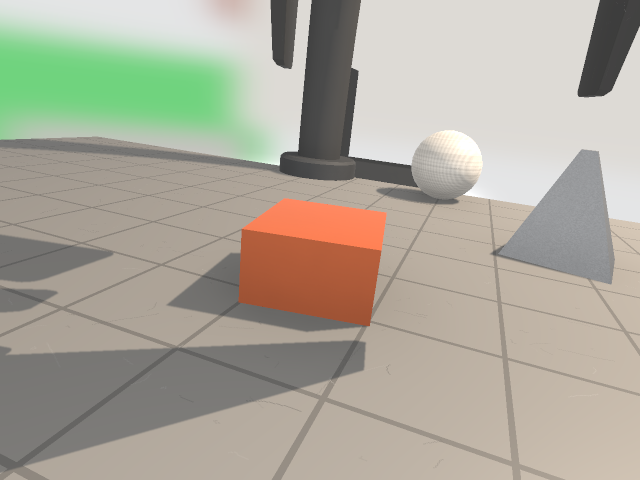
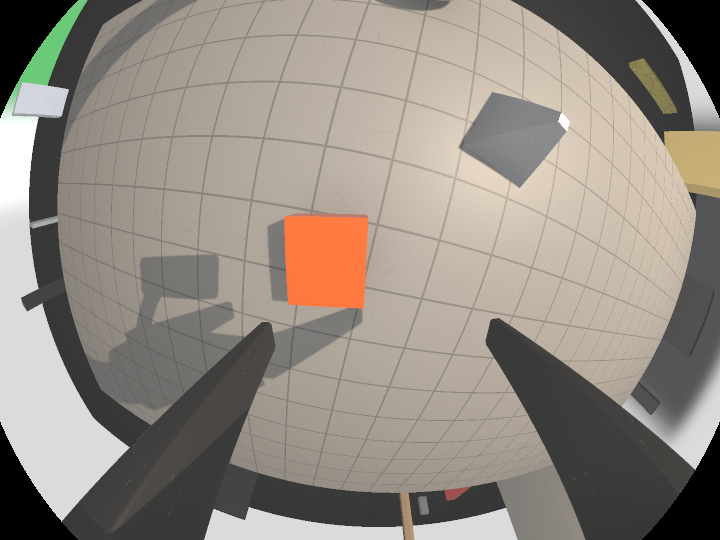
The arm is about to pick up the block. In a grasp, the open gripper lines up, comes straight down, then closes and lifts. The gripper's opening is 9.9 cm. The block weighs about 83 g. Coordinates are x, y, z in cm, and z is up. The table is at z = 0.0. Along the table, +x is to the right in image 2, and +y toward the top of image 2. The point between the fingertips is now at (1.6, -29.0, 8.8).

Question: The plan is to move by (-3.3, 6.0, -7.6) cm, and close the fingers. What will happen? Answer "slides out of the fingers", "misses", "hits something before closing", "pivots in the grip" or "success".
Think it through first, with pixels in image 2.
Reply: Open fingertips: (258, 198) and (400, 193)
Their height above the table: 1.2 cm
Way in: clear.
Between the pads: nothing. They close 0.6 cm to the side of it.
Answer: misses

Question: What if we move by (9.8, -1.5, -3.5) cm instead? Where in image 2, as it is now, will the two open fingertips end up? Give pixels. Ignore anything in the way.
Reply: (457, 323) and (565, 311)

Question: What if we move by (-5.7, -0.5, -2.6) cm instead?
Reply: (205, 312) and (366, 318)
